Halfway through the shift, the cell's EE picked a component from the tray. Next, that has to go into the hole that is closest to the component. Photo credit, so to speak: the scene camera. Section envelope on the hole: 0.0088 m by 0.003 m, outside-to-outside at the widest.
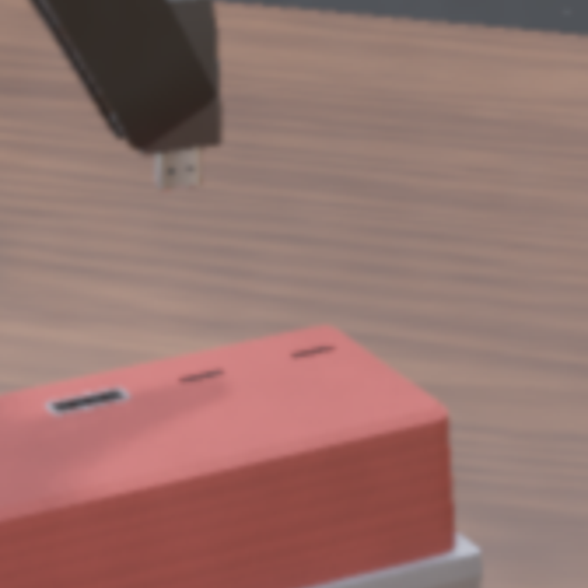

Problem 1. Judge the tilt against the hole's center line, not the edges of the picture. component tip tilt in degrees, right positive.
-3
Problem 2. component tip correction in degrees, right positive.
3
